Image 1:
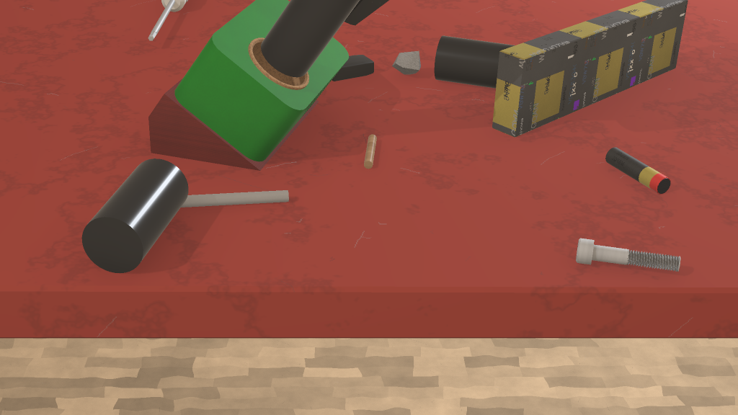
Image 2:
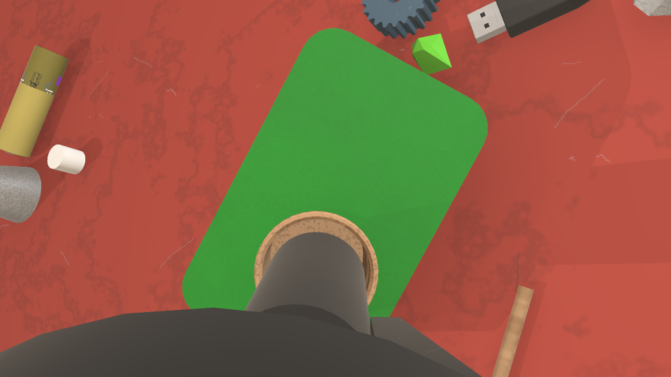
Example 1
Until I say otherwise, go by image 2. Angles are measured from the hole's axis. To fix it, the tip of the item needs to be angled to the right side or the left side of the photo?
It needs to be angled to the left side.
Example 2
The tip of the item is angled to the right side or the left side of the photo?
It is angled to the right side.
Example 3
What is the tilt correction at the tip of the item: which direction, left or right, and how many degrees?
Left, 3.0°
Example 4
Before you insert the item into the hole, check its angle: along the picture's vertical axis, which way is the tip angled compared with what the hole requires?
Up
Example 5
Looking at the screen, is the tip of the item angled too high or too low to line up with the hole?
Too high
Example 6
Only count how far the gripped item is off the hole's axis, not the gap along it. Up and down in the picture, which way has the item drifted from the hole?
Down
